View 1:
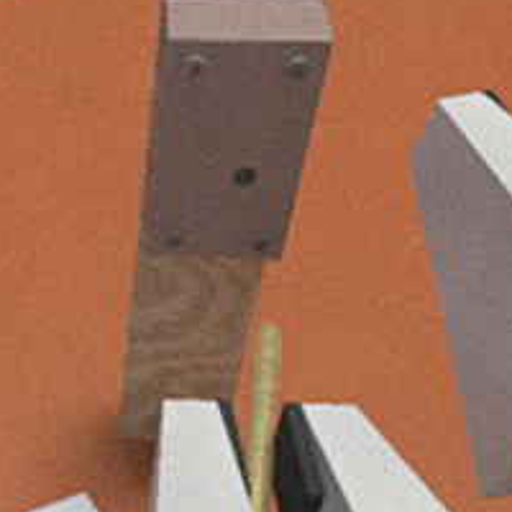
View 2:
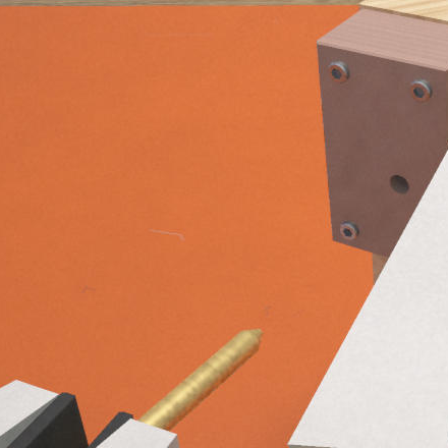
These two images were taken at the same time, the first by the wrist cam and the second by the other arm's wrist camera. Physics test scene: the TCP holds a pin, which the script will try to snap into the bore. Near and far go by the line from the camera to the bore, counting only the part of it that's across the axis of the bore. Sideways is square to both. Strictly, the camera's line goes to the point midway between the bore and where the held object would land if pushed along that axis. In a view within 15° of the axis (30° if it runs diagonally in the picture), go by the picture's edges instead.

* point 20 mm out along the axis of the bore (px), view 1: [252, 234]
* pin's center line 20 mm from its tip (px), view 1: [262, 412]
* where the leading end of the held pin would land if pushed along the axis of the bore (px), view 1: [246, 167]
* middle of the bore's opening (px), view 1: [244, 176]
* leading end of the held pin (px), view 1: [269, 325]
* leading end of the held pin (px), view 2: [260, 331]

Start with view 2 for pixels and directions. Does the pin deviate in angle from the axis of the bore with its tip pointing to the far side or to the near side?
near side

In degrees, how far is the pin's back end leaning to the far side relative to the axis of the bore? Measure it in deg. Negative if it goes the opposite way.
5
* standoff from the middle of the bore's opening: 48 mm

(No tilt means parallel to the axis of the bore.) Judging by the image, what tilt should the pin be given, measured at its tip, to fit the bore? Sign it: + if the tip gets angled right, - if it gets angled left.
-7°

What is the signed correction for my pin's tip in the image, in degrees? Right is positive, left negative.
-7°
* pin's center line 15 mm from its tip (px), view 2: [187, 396]
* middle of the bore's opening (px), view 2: [399, 184]

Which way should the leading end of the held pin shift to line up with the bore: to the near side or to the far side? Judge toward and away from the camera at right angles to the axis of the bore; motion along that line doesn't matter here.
far side

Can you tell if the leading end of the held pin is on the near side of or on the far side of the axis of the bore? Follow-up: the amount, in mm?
2 mm to the near side
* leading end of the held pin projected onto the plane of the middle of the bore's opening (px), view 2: [399, 175]
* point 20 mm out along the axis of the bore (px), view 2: [350, 239]

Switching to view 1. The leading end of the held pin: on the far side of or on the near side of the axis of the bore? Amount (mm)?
2 mm to the near side
